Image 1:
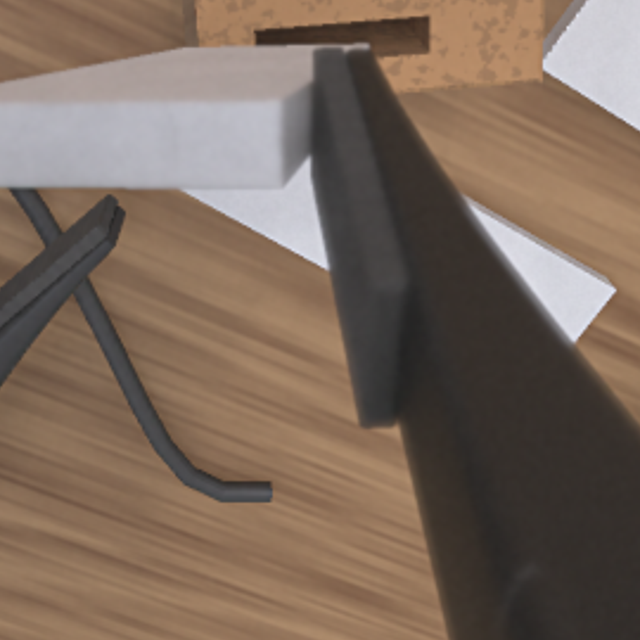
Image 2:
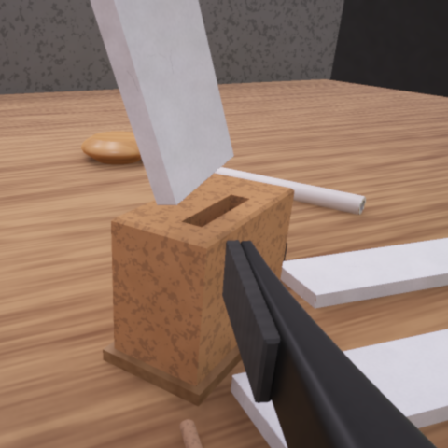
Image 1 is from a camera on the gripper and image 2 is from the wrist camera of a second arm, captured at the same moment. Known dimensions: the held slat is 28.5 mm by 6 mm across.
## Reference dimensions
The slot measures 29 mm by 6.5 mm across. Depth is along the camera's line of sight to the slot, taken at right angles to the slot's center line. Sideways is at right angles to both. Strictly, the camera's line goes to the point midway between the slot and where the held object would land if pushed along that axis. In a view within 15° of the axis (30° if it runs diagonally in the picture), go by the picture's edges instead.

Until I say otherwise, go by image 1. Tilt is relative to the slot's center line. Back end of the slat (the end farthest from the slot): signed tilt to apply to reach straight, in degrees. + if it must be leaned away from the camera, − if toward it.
17.1°
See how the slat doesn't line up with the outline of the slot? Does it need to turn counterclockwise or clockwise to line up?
counterclockwise
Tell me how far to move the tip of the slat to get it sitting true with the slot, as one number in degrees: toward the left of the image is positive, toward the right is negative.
6.9°
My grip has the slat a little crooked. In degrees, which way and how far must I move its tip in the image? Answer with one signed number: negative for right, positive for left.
6.9°
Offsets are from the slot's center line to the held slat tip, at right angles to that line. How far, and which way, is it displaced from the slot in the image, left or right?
11.1 mm left
